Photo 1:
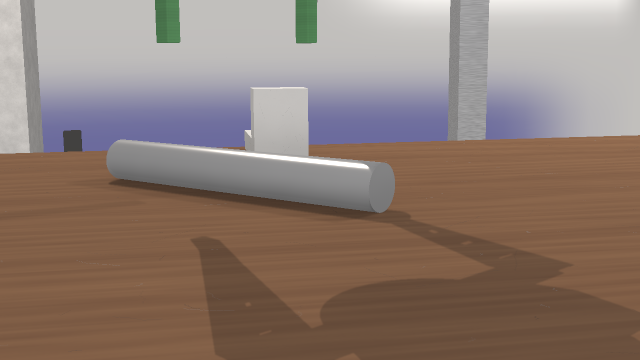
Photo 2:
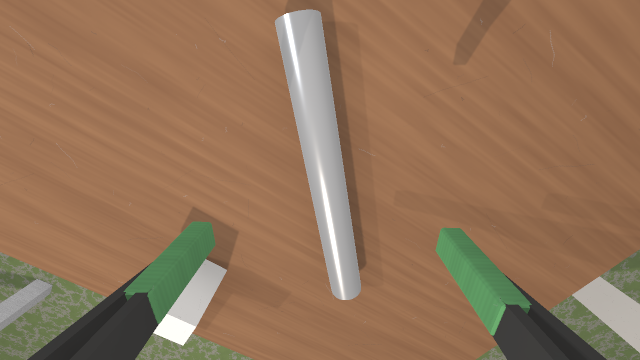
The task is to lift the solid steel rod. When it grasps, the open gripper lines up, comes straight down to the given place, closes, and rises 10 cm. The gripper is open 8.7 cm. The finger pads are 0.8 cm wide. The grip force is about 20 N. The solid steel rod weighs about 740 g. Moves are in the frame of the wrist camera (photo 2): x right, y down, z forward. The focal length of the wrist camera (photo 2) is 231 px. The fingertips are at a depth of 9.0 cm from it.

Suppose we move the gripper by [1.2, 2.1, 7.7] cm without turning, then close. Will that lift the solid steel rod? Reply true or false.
false

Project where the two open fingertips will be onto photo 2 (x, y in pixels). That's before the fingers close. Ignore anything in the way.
[279, 237] and [400, 241]

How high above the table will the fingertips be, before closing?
2.0 cm
